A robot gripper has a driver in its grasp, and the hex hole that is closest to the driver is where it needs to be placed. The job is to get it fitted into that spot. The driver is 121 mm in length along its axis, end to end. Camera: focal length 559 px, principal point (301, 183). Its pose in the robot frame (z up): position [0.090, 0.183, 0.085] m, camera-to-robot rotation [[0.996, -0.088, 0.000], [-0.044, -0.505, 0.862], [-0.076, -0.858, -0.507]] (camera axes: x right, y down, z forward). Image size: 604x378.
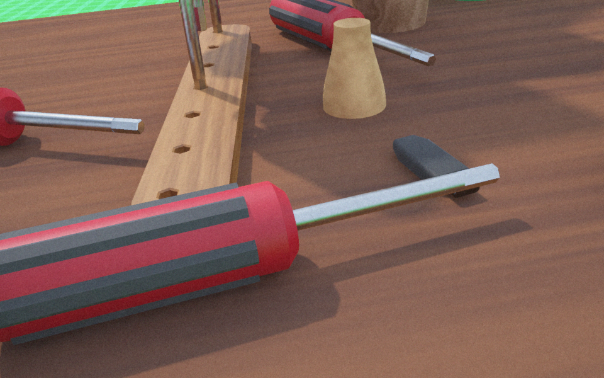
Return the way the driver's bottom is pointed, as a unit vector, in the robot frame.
[-0.01, 0.00, -1.00]
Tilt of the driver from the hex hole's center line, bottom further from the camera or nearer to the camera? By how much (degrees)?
0°
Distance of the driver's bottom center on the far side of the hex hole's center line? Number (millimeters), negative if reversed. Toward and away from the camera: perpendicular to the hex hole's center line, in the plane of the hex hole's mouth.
0
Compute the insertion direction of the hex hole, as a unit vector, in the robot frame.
[0.00, 0.00, -1.00]
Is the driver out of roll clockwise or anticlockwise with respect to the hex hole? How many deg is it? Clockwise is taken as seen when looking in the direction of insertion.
Can't tell exactly from this view: somewhere between 19° clockwise and 21° anticlockwise. I'd look again from closer, or from another side.
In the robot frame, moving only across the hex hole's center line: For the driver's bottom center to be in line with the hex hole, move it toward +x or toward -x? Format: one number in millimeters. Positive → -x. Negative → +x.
0
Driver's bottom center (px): (201, 30)
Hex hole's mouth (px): (207, 65)
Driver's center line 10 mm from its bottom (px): (197, 5)
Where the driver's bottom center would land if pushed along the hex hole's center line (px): (207, 65)
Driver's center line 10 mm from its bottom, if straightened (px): (197, 5)
